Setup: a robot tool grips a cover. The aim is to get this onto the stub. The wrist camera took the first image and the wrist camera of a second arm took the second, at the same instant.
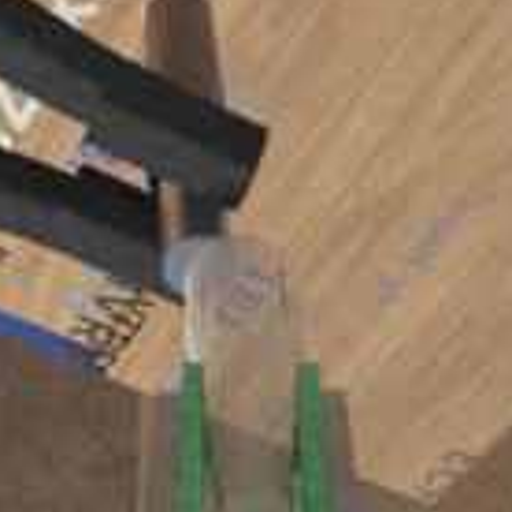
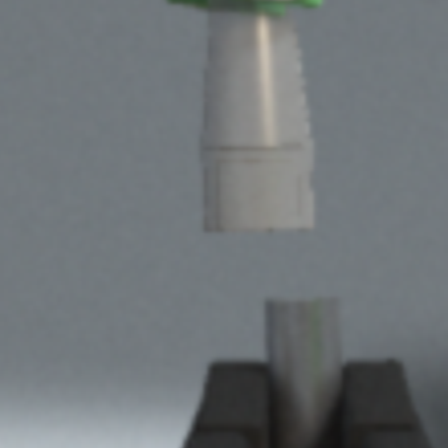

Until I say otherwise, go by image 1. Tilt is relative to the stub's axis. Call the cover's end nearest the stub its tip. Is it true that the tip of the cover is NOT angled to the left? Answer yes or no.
yes

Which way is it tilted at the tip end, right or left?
right

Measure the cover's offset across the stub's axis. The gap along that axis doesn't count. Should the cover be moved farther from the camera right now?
Yes

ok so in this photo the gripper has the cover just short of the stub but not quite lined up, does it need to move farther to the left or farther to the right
farther to the left

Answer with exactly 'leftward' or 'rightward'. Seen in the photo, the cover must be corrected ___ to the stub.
leftward
